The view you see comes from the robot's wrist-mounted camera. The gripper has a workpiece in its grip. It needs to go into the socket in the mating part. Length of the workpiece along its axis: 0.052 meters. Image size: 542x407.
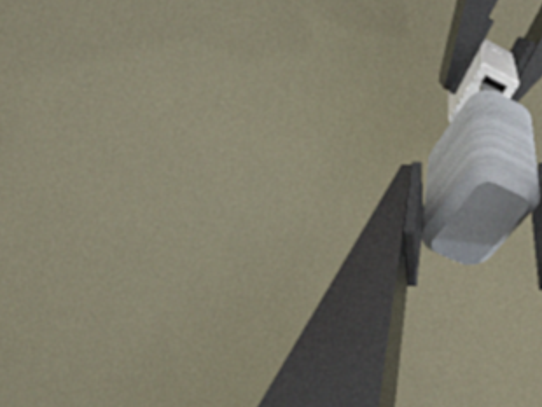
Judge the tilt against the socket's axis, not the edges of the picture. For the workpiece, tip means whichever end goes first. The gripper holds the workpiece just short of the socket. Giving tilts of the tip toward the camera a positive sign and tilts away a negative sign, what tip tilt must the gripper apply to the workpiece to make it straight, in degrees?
-6°
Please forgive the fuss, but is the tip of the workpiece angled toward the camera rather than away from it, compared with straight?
Yes
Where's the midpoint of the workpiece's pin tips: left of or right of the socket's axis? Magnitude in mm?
1.5 mm left
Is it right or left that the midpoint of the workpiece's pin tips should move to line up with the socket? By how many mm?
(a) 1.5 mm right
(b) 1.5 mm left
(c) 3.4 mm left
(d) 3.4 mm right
a
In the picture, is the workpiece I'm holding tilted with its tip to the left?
No
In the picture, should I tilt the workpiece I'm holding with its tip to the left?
Yes
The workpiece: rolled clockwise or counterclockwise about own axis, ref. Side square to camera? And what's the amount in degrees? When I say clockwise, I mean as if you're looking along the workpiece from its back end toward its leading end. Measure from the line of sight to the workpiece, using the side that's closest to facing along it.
32 deg clockwise
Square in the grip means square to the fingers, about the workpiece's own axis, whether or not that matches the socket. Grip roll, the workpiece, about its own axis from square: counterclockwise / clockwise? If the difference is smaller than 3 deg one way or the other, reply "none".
Clockwise
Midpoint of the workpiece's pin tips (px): (477, 105)
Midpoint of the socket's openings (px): (482, 102)
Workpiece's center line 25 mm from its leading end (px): (478, 156)
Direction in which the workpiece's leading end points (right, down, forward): [0.08, -0.69, 0.72]
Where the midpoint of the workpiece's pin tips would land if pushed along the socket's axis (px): (477, 99)
